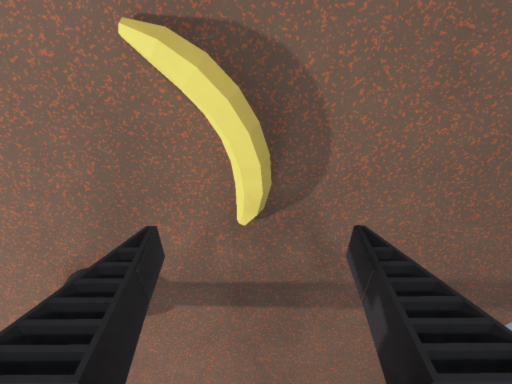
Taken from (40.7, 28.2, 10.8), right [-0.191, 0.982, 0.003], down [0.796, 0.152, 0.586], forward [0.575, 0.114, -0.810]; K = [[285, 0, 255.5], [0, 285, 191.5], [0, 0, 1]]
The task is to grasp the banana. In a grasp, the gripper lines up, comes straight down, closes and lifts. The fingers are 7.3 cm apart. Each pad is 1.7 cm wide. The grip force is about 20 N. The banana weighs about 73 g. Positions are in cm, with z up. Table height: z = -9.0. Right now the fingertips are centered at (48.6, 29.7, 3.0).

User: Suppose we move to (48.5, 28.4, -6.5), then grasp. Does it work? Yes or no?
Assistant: No

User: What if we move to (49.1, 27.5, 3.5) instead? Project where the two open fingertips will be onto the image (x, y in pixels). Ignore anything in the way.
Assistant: (97, 253) and (293, 253)

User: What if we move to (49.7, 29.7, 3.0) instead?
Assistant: (161, 261) and (338, 260)

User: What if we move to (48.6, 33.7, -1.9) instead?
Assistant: (260, 185) and (394, 185)

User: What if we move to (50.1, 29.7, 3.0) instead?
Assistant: (161, 266) and (336, 265)

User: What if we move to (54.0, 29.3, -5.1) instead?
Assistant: (185, 211) and (286, 211)

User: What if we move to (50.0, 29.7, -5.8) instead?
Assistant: (196, 160) and (306, 160)

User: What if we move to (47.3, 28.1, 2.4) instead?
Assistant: (121, 201) and (318, 201)

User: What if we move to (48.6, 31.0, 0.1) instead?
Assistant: (204, 200) and (357, 200)
